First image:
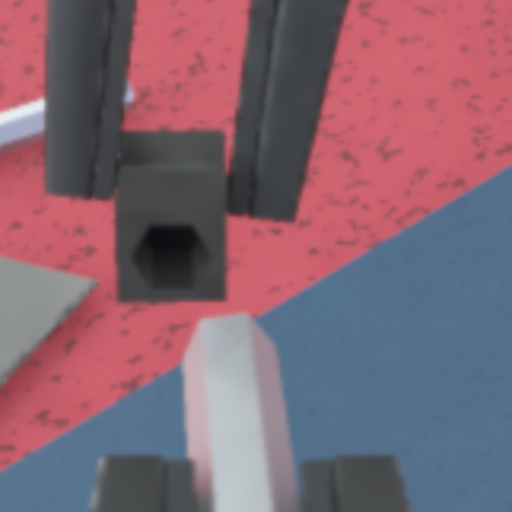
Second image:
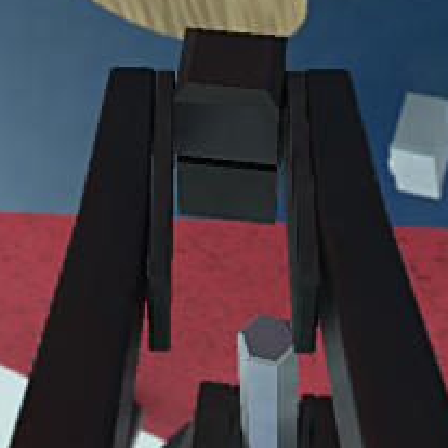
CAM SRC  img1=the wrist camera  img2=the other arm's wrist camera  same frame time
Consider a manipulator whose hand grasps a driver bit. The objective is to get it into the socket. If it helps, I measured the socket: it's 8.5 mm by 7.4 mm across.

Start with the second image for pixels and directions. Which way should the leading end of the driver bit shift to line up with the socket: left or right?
left
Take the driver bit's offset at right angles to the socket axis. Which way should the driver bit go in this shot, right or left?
It should go left.
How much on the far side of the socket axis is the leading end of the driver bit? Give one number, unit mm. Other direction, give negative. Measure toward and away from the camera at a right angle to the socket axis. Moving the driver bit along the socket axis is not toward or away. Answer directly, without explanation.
-5
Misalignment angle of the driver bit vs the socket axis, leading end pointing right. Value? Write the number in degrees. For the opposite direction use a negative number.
-1
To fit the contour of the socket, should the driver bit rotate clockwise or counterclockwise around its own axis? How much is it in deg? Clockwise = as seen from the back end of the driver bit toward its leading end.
clockwise, 7 degrees
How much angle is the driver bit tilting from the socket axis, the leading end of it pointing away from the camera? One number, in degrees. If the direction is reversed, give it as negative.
2
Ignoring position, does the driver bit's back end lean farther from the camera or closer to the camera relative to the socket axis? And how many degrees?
closer, 2 degrees
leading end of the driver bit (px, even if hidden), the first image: (228, 350)
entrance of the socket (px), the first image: (171, 257)
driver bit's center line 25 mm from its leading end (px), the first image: (243, 487)
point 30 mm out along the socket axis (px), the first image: (168, 397)
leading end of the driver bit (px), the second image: (267, 338)
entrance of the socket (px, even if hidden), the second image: (231, 183)
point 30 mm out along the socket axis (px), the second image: (231, 307)
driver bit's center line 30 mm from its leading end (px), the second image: (269, 443)
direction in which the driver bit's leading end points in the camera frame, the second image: [-0.05, -0.71, -0.71]
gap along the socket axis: 29 mm
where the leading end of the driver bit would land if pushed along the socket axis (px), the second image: (272, 218)
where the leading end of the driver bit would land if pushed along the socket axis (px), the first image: (224, 217)
